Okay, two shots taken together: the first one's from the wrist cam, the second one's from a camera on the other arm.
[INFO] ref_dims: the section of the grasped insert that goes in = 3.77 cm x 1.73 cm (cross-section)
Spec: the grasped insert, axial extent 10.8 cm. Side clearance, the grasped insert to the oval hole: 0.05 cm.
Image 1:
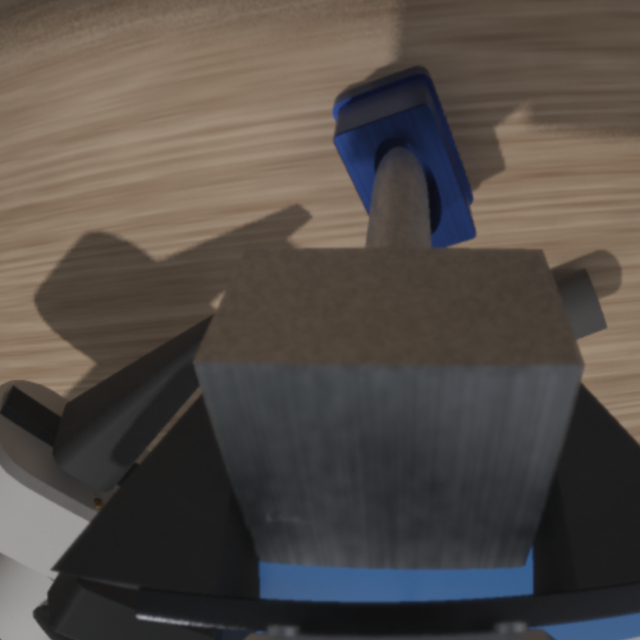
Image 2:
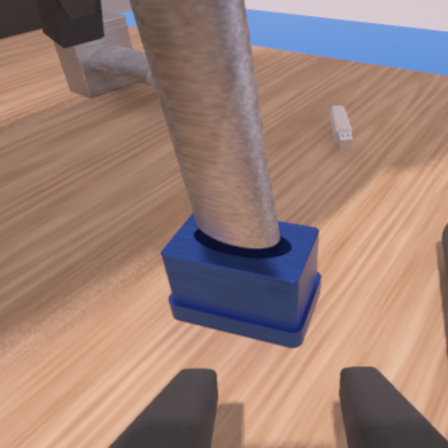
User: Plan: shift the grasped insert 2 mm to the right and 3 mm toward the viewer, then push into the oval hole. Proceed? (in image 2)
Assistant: Not yet. That move goes the wrong way. Swing the grasped insert's rear end 6° to the right and 3° toward the viewer, pivoting on its tip. Roll it 20° anticlockwise, as seen from its rear end. Move the grasped insert 2 mm to the right and 3 mm away from the viewer. Then slide it straight in.
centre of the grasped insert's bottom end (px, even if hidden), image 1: [400, 202]
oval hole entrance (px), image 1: [408, 189]
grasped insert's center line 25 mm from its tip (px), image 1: [399, 240]
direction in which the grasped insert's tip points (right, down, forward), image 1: [0.05, -0.57, 0.82]
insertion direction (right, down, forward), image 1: [0.01, -0.65, 0.76]
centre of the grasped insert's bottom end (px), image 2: [236, 229]
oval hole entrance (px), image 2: [241, 240]
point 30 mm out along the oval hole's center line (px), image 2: [234, 167]
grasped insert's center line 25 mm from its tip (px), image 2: [221, 165]
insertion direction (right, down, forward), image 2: [0.03, 0.73, 0.68]
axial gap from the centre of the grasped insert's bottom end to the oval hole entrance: 7 mm
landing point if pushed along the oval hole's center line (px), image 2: [237, 245]
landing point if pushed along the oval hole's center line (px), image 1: [399, 191]
